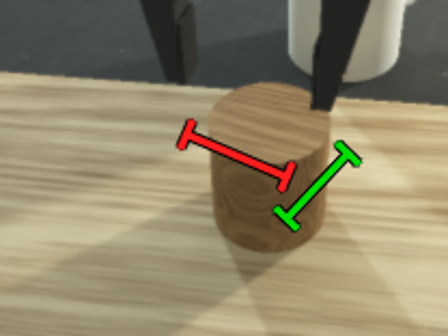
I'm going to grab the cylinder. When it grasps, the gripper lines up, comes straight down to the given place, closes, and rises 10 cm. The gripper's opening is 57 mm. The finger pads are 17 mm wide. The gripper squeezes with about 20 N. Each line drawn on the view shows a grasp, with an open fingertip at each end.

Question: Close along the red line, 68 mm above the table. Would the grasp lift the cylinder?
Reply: No
